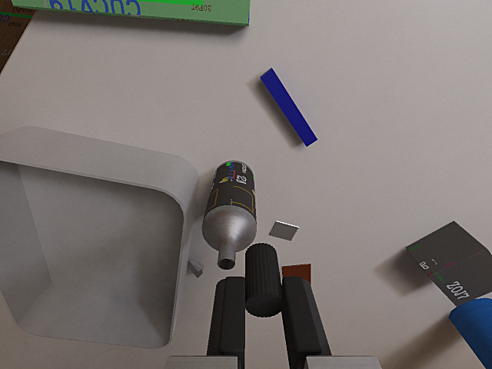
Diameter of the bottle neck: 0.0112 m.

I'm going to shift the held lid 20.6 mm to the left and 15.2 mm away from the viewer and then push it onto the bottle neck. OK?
Yes. It's already straight, so go ahead.
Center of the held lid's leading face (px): [260, 254]
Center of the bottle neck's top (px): [226, 264]
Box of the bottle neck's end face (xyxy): [217, 257, 235, 270]
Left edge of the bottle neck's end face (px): [217, 264]
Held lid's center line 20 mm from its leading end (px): [263, 285]
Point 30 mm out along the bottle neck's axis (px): [221, 311]
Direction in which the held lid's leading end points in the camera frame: [0.00, -0.49, 0.87]
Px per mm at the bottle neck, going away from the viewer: 1.1
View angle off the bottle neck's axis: 50°
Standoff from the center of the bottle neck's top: 5.9 mm
